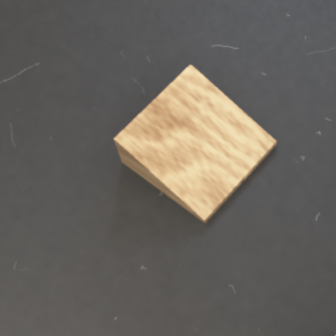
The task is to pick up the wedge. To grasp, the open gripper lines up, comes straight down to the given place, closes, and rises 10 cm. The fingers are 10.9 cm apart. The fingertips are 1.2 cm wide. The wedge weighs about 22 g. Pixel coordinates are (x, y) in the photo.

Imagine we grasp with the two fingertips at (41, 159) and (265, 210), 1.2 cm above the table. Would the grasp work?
No.
